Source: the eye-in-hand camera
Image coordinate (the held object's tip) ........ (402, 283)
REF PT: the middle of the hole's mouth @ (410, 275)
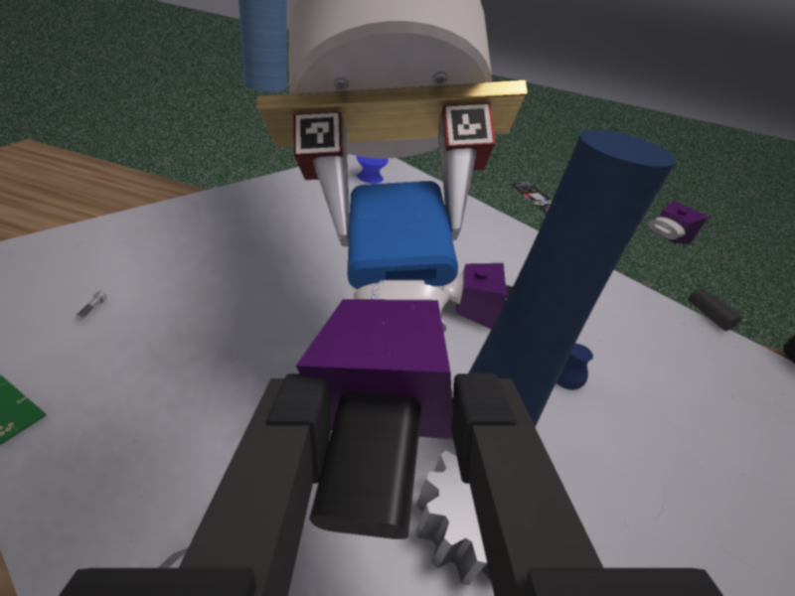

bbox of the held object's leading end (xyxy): [380, 280, 424, 286]
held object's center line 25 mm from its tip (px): (390, 347)
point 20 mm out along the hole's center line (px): (416, 323)
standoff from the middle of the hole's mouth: 3 mm
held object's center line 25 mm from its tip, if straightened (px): (408, 348)
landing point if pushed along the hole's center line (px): (401, 276)

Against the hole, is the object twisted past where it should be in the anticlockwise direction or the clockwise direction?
anticlockwise

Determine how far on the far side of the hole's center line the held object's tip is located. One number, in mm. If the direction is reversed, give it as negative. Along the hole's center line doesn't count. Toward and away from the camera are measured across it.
0

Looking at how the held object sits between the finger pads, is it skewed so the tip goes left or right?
right

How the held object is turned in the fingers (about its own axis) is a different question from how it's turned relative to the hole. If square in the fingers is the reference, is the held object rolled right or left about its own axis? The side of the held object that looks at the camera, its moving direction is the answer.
left

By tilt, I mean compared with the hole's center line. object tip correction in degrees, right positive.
-11

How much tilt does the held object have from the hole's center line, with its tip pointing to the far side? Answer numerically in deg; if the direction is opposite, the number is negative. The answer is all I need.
1

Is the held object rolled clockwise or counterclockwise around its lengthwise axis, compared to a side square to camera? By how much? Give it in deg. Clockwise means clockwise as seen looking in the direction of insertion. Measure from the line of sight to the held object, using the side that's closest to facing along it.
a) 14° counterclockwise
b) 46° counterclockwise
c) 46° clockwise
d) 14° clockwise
a
